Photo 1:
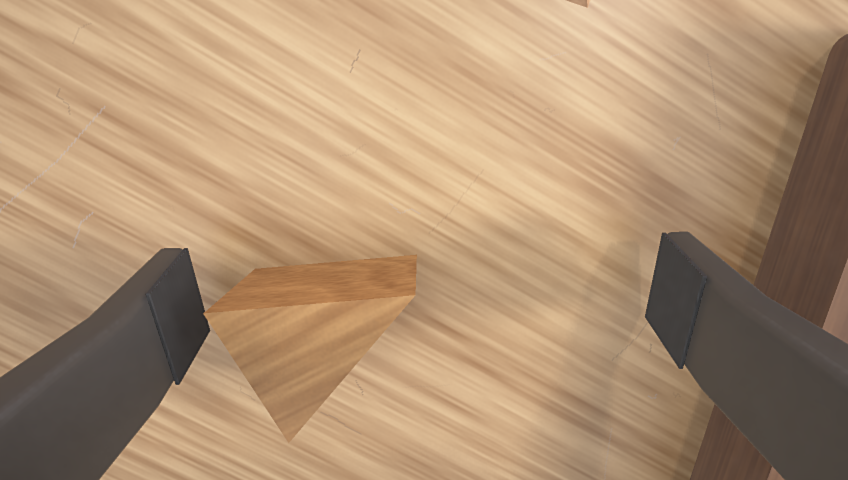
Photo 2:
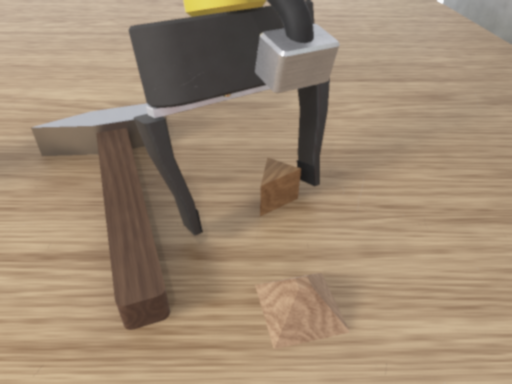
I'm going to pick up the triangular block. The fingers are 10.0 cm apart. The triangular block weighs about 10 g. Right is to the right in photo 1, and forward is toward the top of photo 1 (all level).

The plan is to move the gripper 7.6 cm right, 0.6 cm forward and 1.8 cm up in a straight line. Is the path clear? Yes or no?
No
